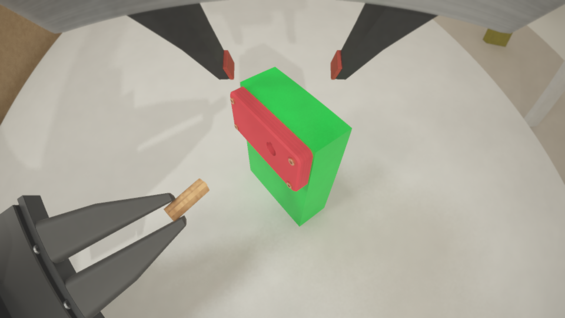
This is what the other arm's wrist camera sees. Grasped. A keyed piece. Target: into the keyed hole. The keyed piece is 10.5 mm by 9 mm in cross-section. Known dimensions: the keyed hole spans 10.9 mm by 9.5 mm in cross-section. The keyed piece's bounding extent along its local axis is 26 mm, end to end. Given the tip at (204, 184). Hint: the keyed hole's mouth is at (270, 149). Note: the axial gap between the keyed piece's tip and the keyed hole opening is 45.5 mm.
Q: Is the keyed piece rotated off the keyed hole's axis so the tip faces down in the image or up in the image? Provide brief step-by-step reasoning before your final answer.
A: Tip at (204, 184)
20 mm back along its center line: (177, 208)
If it were straight, that would be at (173, 203)
The difference has a component of 6.0 px down in the image
At about 1.87 px/mm, that's 6.0 / 1.87 = 3.2 mm
Its rear end leans asin(3.2 / 20) = 9° that way, so its tip points up in the image
Answer: Up
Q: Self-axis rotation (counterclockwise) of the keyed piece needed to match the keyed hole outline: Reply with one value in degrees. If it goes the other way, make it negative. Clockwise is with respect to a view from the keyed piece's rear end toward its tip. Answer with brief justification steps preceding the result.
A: Across its tip, its midline runs from (198, 178) to (209, 190)
Matched to the keyed hole, that would run from (198, 180) to (209, 189)
So it's rolled about 32° clockwise
Answer: 32
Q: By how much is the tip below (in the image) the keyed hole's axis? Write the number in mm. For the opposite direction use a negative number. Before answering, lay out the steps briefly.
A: Tip at (204, 184), keyed hole at (270, 149)
Gap along the axis ≈ 45.5 mm
Pushed straight in, it lands at (269, 144)
Its miss has a component of 4.0 px up in the image
Scale that way ≈ 1.66 px/mm
Offset = 4.0 / 1.66 = 2.4 mm
Answer: -2.4
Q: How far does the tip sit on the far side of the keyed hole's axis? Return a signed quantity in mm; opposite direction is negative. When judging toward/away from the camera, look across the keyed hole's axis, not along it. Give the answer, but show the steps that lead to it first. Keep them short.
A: Tip at (204, 184), keyed hole at (270, 149)
Gap along the axis ≈ 45.5 mm
Pushed straight in, it lands at (269, 144)
Its miss has a component of 1.4 px closer to the camera
Scale that way ≈ 0.6 px/mm
Offset = 1.4 / 0.6 = 2.3 mm
Answer: -2.3
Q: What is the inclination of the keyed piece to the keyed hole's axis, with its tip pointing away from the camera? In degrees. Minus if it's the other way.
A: 9
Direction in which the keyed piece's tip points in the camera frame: [0.63, -0.60, 0.49]
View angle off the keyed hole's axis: 69°
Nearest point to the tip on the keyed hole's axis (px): (206, 188)
